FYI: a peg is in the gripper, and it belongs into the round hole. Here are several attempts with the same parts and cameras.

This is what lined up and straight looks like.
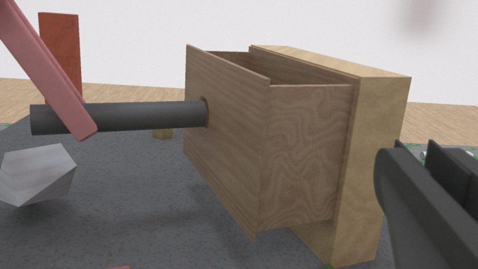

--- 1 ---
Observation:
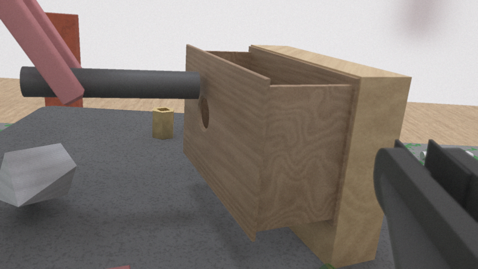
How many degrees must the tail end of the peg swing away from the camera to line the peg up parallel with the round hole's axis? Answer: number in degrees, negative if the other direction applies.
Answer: -8
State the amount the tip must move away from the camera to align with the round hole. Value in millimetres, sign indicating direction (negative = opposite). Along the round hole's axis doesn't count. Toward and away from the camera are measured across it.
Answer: +5

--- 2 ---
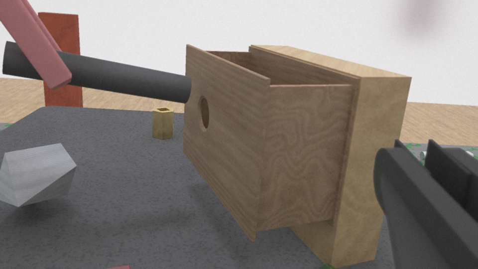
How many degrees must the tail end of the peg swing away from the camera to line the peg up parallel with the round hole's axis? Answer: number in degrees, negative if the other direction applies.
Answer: +3
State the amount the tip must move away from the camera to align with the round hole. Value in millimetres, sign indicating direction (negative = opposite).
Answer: +3

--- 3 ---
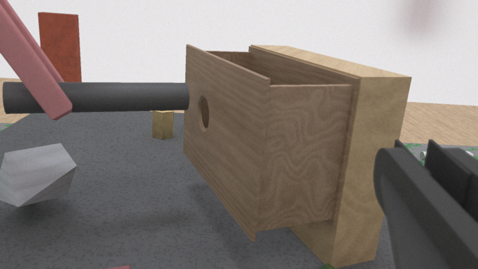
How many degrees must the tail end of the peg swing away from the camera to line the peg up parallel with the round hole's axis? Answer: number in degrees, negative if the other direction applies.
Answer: -2
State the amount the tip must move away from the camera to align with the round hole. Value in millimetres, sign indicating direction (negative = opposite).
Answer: +3

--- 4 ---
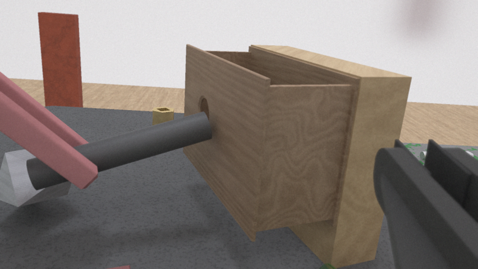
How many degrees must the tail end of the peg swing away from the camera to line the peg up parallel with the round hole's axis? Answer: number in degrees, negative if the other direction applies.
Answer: -6
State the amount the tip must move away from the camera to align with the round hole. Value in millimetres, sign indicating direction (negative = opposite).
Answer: +17
